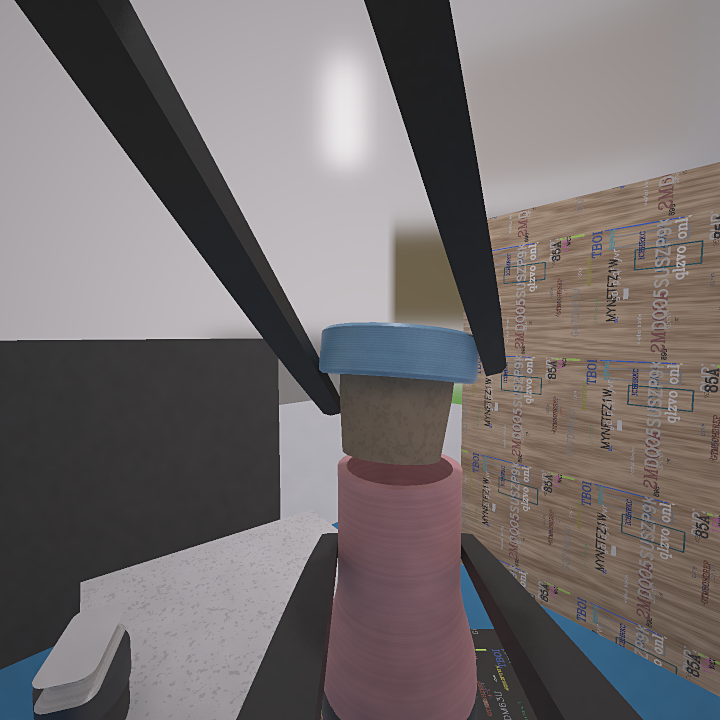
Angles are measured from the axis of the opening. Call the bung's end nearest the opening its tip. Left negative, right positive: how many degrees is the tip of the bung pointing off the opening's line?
-4°
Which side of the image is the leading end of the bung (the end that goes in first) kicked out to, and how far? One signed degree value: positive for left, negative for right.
4°
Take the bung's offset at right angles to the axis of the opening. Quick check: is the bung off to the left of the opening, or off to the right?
It's off to the left.
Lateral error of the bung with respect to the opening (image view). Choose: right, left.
Left
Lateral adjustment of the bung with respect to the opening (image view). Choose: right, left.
Right
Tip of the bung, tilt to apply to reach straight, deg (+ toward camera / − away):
-8°
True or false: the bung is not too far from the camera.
True
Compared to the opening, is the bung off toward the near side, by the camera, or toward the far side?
Toward the near side, 9.2 mm.
